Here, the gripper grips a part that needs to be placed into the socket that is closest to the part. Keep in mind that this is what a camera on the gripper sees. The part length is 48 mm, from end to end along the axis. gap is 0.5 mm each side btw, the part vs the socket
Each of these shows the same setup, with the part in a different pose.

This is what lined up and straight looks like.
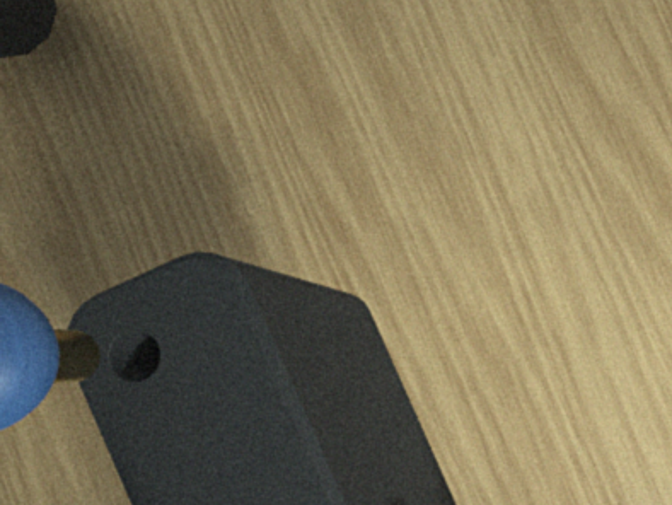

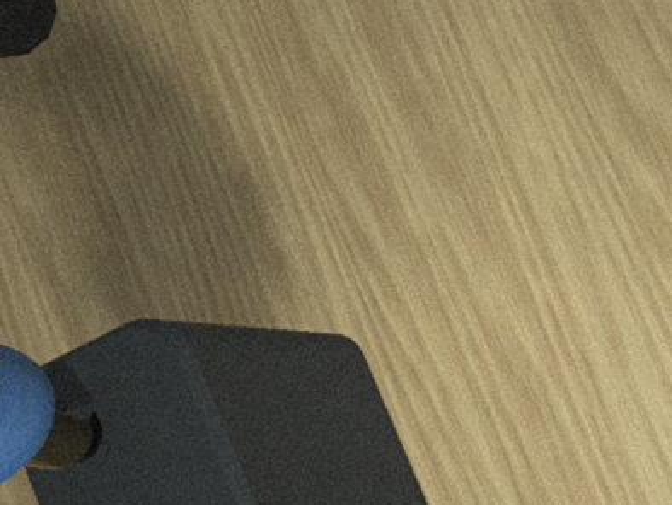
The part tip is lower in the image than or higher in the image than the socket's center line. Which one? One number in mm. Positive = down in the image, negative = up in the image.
+1.0
